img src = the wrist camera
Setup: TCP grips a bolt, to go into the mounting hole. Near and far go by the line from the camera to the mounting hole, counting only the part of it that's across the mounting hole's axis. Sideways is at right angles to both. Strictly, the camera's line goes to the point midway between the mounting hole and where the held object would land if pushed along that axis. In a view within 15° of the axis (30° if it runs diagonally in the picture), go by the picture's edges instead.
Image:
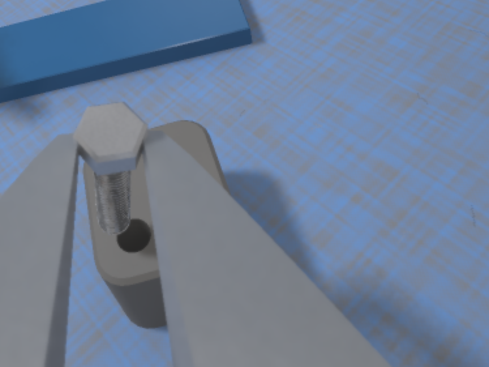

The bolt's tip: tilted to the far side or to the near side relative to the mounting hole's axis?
far side
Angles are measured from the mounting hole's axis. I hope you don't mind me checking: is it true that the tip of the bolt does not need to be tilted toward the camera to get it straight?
No
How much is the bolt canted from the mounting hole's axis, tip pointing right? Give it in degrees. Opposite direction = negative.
-11
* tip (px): (113,219)
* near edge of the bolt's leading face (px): (120,233)
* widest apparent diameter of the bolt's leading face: 32 px
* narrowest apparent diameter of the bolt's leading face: 31 px
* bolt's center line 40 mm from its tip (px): (111,149)
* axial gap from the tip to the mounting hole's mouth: 12.7 mm
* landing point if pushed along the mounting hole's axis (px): (124,239)
